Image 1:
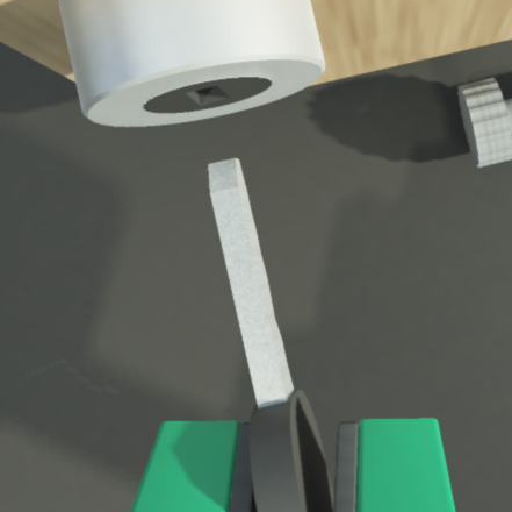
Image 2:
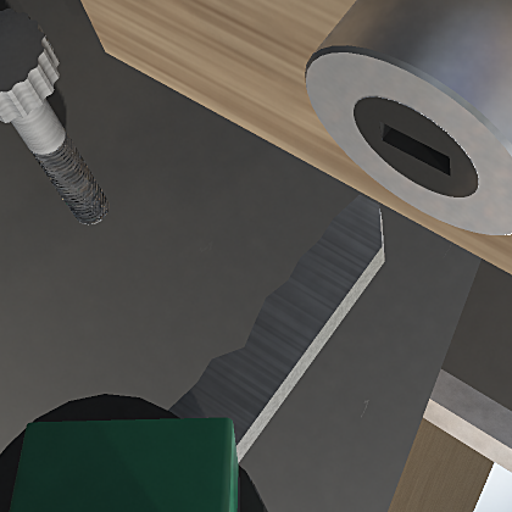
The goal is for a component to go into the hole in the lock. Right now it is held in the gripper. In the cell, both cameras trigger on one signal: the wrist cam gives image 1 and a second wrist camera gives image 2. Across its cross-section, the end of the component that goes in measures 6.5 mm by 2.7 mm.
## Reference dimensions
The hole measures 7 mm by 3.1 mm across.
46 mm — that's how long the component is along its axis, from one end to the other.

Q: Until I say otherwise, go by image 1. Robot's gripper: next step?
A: It's lined up and straight, so push it straight in.
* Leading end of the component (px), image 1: (223, 162)
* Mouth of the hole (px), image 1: (208, 95)
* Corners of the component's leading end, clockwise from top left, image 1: (208, 164), (235, 157), (238, 160), (212, 166)
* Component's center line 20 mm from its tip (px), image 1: (269, 365)
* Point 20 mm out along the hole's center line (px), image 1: (254, 297)
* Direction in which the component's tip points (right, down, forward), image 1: [-0.23, -0.97, 0.05]
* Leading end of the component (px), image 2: (370, 207)
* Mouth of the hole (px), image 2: (415, 148)
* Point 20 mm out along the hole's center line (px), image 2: (276, 334)
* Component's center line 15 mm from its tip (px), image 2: (263, 351)
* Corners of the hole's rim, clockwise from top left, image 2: (379, 120), (449, 156), (450, 175), (382, 139)
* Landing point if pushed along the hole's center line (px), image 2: (415, 148)
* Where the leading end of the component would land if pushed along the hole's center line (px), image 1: (208, 95)
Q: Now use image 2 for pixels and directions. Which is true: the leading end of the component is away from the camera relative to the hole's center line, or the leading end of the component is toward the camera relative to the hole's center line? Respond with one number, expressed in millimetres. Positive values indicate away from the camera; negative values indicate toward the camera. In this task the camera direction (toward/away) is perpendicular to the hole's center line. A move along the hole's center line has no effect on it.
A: 0
